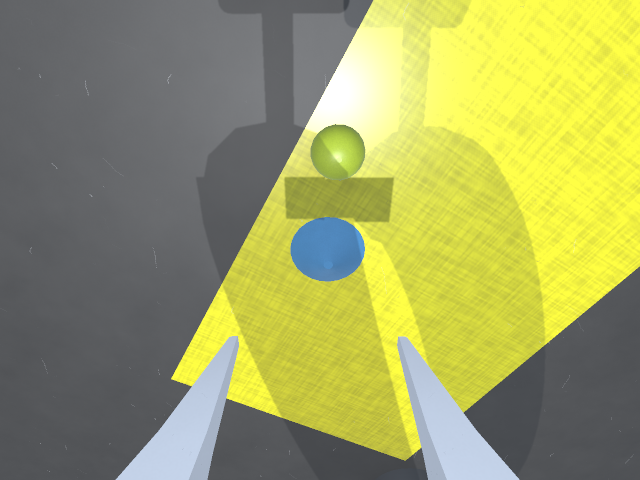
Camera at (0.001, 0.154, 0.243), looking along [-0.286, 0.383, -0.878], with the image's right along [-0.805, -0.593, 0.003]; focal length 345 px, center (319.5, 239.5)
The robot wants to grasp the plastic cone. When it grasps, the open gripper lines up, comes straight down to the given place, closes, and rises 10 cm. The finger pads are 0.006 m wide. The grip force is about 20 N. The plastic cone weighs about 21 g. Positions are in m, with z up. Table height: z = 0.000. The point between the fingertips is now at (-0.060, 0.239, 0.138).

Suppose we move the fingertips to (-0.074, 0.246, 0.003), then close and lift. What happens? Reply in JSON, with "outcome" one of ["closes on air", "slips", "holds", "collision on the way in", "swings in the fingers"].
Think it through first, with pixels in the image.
Open fingertips: (285, 226) and (370, 226)
Their height above the table: 0.003 m
Way in: clear.
The fingers overlap it by 0.004 m from their tips.
They meet a corner or a slope.
That's too steep for friction to hold.
Answer: {"outcome": "slips"}

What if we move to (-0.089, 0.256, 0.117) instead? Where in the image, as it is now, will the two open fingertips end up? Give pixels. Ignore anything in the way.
(278, 355) and (408, 355)

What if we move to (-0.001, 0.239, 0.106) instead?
(136, 229) and (284, 229)
